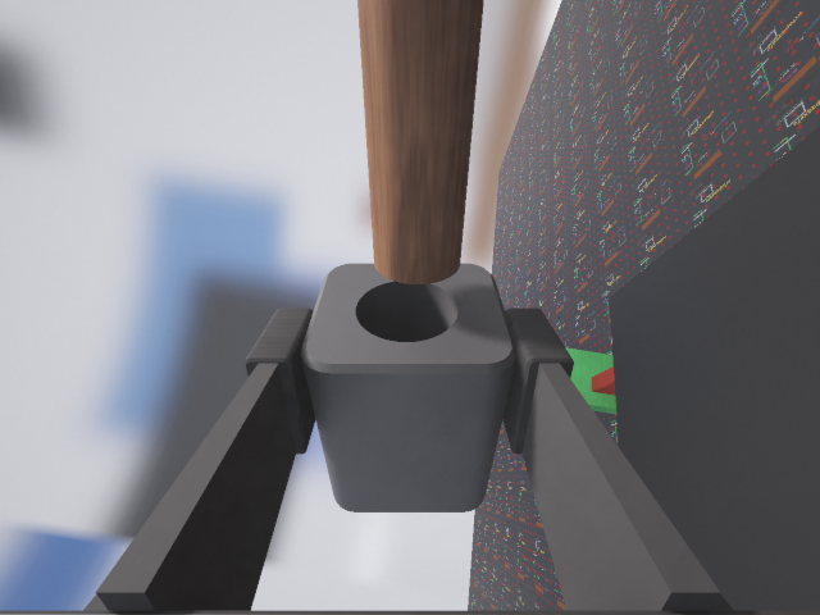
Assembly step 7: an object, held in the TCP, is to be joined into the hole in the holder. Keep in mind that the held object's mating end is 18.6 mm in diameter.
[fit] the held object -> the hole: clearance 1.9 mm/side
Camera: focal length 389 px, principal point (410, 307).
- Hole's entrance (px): (406, 308)
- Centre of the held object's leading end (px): (417, 260)
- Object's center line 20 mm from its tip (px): (418, 166)
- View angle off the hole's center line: 53 degrees
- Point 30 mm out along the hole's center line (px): (405, 170)
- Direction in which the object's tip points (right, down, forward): [0.00, 0.80, 0.60]
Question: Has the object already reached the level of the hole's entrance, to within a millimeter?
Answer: No
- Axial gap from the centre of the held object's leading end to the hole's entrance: 0.91 cm
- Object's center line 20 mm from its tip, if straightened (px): (418, 166)
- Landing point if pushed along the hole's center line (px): (416, 295)
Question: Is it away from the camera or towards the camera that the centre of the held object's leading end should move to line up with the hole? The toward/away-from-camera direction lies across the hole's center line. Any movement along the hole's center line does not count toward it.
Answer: Towards
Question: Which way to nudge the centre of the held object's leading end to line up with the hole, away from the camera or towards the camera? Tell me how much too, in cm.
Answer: 0.49 cm towards
